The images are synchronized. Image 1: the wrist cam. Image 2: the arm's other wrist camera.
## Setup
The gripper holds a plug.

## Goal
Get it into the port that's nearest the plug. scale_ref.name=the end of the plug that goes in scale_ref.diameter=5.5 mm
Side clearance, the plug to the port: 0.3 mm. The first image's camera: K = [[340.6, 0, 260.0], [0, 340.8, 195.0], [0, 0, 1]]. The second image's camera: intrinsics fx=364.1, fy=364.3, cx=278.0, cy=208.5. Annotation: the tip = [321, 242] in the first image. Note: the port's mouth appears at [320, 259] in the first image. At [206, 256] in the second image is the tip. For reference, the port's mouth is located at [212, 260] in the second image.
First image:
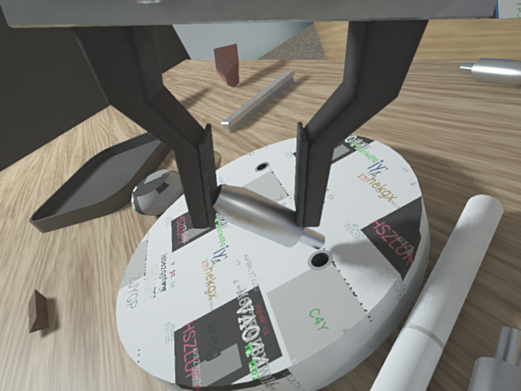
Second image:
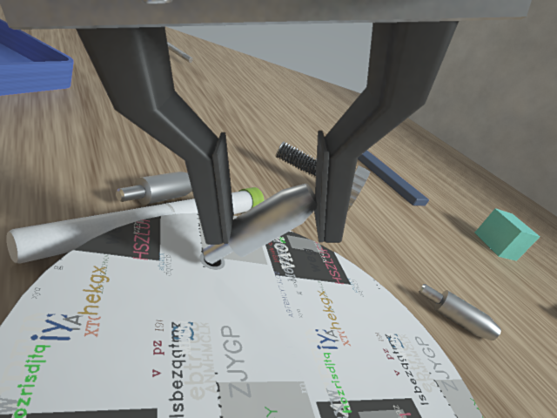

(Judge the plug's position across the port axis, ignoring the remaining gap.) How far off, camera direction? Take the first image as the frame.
3 mm too far from the camera.

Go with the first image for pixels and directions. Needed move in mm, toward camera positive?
3 mm

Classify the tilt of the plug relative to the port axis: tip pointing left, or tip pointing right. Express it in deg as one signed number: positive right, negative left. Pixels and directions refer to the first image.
34

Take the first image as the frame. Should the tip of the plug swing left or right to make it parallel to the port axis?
left
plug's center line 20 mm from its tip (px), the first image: [270, 219]
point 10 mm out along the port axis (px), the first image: [309, 239]
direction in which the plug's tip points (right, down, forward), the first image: [0.85, 0.40, 0.33]
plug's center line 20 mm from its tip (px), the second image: [259, 226]
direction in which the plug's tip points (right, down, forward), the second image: [-0.83, 0.49, 0.24]
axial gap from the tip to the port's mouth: 4 mm
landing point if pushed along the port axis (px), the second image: [203, 265]
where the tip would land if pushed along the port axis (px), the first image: [325, 250]
